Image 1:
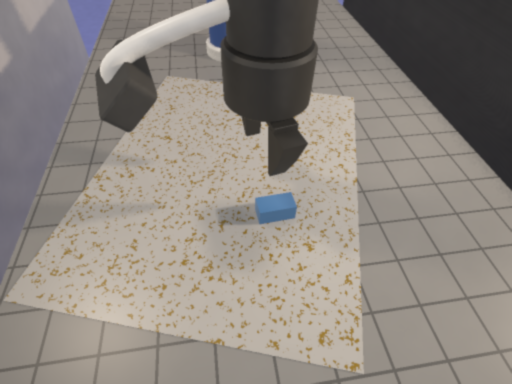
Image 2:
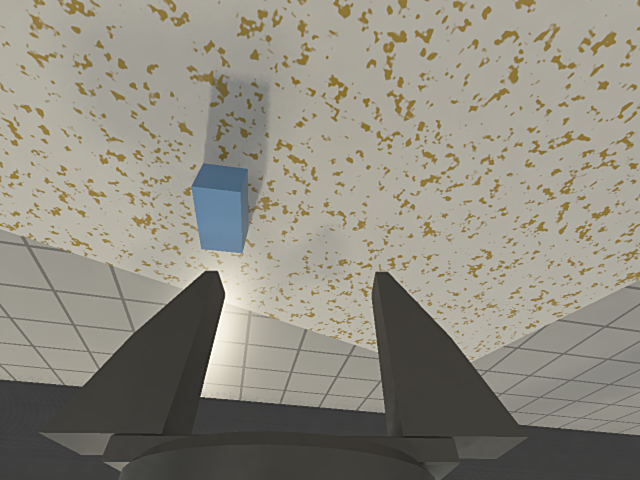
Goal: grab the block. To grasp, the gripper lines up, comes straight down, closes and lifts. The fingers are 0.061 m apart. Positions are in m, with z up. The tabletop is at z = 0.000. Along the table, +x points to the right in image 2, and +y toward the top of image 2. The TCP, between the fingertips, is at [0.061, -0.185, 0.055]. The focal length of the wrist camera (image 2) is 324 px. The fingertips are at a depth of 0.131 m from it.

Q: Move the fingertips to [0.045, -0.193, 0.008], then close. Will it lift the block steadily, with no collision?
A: No

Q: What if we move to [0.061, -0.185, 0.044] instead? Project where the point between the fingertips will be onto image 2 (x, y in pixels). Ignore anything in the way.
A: [298, 262]

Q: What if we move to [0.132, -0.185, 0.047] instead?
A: [468, 269]

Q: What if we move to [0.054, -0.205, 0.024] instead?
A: [288, 259]

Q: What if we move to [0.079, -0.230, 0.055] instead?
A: [336, 339]

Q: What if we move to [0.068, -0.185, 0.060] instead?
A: [313, 292]

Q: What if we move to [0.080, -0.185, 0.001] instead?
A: [340, 201]

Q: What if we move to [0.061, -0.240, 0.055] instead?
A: [302, 349]
